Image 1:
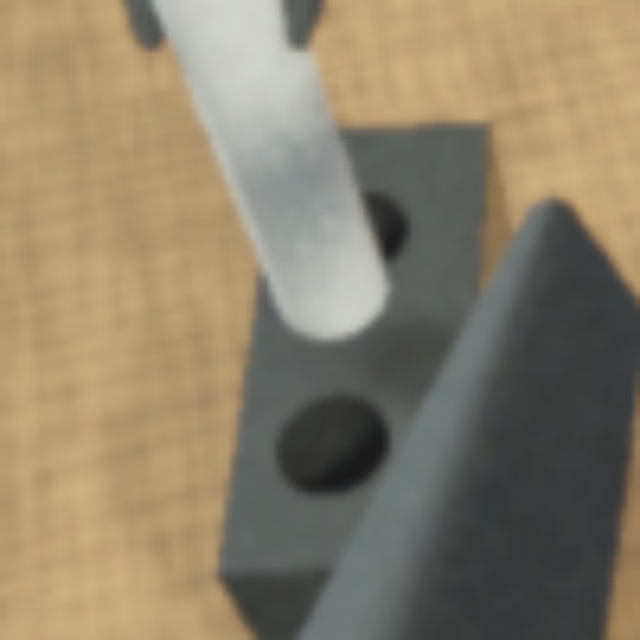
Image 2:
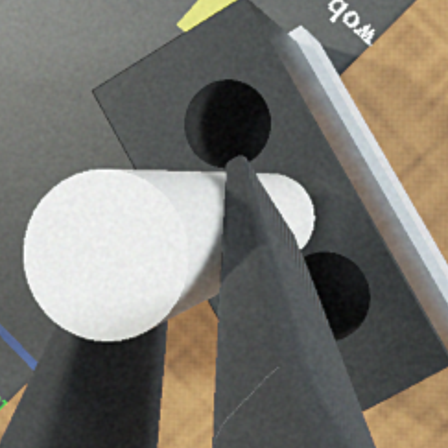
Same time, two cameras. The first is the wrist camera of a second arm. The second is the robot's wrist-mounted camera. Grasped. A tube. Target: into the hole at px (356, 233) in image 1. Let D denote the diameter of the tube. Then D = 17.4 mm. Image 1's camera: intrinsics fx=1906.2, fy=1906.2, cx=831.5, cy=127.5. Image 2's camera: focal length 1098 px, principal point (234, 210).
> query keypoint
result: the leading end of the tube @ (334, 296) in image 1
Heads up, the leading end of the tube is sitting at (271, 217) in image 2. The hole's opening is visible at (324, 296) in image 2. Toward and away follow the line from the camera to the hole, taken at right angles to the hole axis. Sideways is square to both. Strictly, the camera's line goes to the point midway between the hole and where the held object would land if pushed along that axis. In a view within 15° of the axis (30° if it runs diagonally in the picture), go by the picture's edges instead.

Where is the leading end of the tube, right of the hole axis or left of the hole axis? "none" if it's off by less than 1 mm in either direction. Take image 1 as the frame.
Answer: left

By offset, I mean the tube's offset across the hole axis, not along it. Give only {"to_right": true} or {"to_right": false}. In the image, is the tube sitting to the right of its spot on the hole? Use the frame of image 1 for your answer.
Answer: {"to_right": false}

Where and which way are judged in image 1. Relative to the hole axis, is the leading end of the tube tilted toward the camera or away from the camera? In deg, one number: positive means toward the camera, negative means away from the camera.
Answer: +1

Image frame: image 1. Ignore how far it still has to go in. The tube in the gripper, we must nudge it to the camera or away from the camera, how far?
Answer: Away from the camera, 17.9 mm.

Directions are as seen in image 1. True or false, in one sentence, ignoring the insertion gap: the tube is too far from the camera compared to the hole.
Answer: False, it is not too far from the camera.
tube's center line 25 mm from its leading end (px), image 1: (302, 209)
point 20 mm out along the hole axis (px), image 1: (335, 168)
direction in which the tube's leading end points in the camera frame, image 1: [-0.01, 0.61, 0.79]
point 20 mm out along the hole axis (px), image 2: (311, 306)
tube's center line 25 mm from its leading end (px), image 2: (249, 222)
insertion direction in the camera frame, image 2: [0.21, -0.02, 0.98]
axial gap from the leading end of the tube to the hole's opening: 10.2 mm
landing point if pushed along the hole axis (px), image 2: (279, 216)
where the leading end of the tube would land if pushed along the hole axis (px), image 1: (345, 327)
